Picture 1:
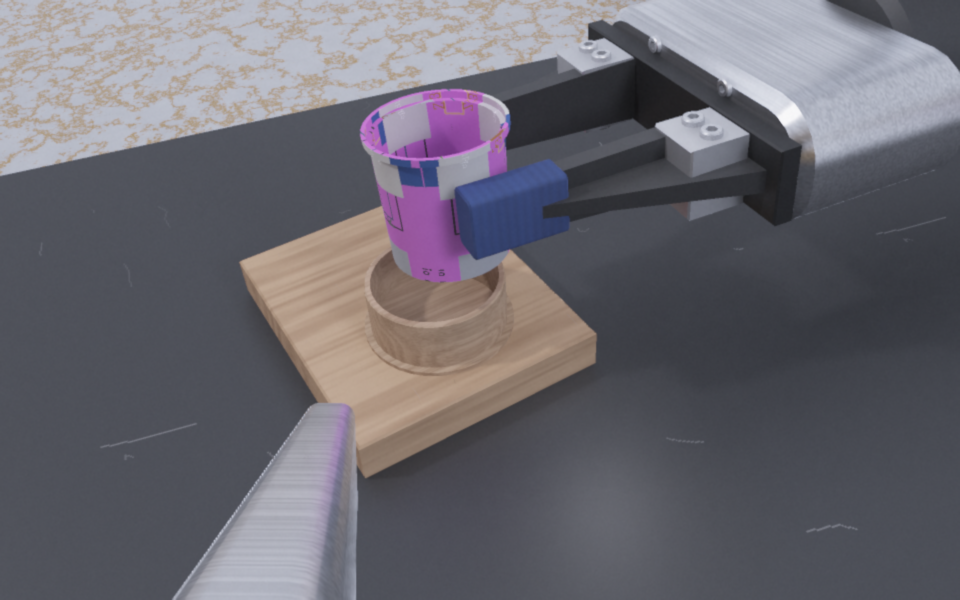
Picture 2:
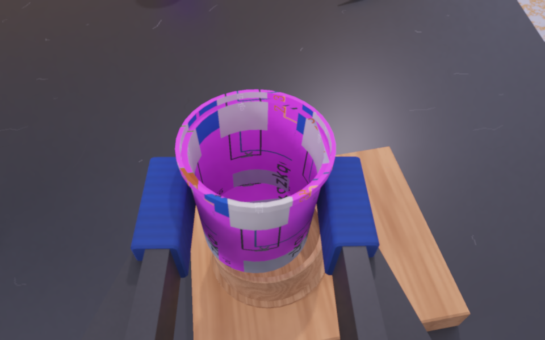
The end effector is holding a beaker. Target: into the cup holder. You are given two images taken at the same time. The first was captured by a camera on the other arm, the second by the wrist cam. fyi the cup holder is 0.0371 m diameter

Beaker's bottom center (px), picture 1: (451, 246)
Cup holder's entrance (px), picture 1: (434, 276)
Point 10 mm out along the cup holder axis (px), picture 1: (431, 250)
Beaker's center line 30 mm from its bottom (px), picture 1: (438, 150)
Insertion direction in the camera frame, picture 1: [0.06, 0.73, 0.68]
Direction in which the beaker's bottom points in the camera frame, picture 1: [0.09, 0.78, 0.62]
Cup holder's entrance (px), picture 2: (266, 226)
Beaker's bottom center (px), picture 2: (256, 223)
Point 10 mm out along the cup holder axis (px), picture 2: (263, 210)
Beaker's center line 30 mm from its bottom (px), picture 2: (256, 162)
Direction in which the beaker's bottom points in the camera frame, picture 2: [-0.03, 0.63, 0.78]
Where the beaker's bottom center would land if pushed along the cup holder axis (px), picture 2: (259, 240)
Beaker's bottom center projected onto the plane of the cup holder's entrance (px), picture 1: (454, 275)
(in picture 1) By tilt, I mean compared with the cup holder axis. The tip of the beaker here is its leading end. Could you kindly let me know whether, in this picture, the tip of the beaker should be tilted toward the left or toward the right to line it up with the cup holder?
The tip should be tilted toward the left.
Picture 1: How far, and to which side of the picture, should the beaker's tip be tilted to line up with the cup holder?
2° to the left
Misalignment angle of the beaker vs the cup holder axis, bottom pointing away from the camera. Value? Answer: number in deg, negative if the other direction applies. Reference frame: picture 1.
-5
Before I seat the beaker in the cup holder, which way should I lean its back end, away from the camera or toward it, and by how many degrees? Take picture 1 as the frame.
Toward the camera, by 5 degrees.
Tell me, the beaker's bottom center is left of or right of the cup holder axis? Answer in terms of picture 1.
Right
